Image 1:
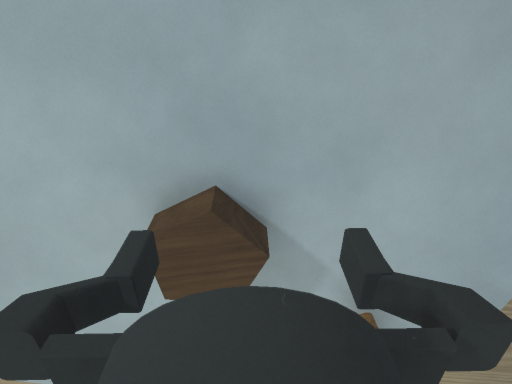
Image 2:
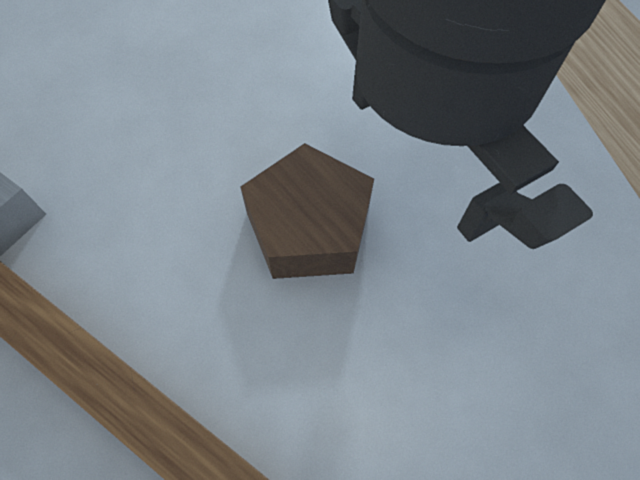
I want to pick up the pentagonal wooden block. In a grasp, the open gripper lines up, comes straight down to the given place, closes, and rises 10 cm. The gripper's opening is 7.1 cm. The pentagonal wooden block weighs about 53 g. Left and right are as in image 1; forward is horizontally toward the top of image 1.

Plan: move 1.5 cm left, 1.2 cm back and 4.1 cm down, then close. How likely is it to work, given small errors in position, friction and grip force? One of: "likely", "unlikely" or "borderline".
unlikely

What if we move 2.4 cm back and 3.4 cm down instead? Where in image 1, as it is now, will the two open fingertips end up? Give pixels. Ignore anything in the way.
[181, 242] and [317, 241]

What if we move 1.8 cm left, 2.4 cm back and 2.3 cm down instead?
[138, 256] and [284, 255]
